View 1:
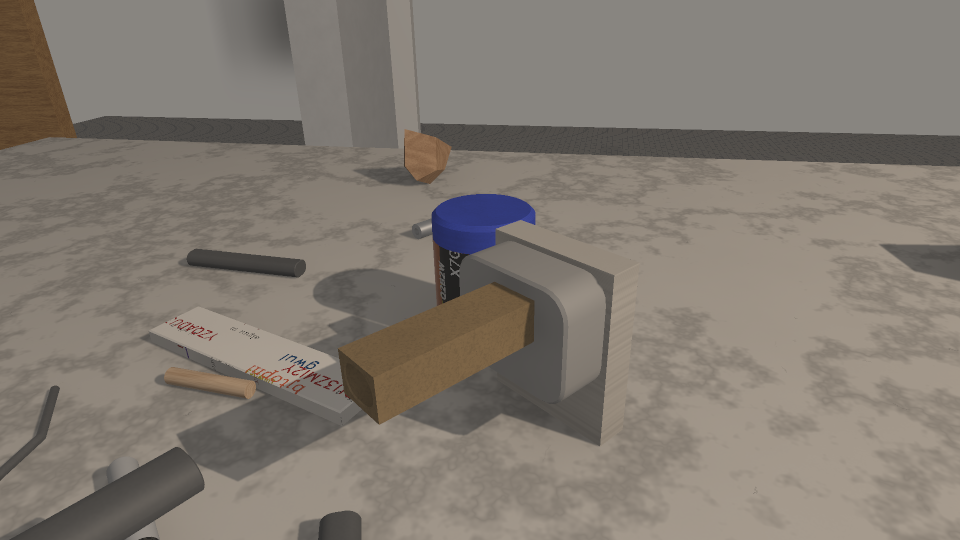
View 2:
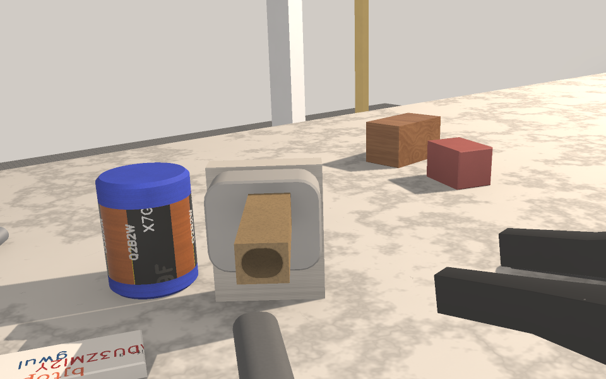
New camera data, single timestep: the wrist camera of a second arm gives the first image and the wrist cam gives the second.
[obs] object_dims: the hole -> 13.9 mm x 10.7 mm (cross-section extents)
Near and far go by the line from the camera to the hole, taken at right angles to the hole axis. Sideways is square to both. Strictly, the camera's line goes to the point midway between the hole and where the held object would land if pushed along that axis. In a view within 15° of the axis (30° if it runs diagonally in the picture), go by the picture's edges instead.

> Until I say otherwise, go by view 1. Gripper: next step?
Tilt the held peg's tail end 6° up in the image and 8° away from the camera, pivoting on its tip. Move the held peg 0.9 mm away from the camera. Then guide it straight in.
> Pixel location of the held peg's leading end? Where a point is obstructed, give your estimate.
(190, 467)
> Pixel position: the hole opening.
(358, 385)
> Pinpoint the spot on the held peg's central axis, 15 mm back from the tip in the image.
(117, 511)
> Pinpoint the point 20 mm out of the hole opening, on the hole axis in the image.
(285, 420)
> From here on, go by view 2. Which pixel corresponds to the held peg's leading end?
(255, 326)
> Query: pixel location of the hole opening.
(262, 263)
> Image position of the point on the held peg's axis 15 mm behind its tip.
(261, 356)
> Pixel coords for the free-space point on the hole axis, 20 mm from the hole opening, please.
(258, 290)
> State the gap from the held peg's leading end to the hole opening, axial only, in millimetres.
42.2
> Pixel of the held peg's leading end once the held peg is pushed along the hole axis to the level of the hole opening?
(264, 262)
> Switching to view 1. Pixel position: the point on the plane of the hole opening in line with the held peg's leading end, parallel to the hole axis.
(359, 386)
